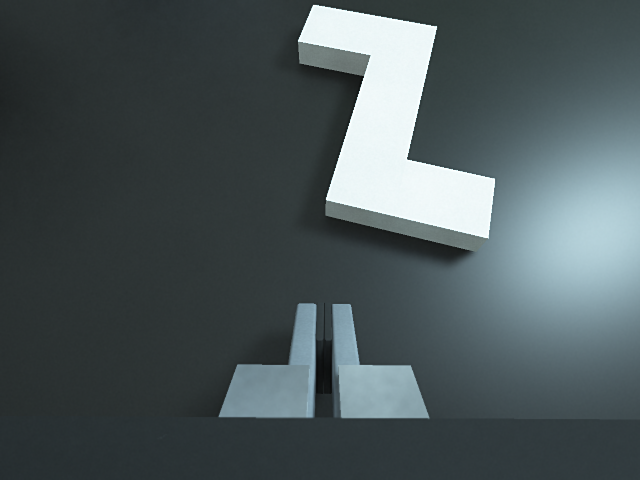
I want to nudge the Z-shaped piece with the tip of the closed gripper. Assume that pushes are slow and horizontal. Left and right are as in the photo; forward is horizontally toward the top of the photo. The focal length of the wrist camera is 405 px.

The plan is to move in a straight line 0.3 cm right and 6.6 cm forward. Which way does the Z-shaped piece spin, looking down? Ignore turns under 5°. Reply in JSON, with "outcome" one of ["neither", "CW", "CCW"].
{"outcome": "CW"}

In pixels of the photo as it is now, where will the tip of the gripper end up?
(331, 164)

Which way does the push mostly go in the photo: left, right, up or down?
up

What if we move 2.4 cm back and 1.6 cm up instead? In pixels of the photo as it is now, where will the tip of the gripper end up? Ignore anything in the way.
(325, 401)

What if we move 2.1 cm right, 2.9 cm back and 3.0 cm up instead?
(411, 419)
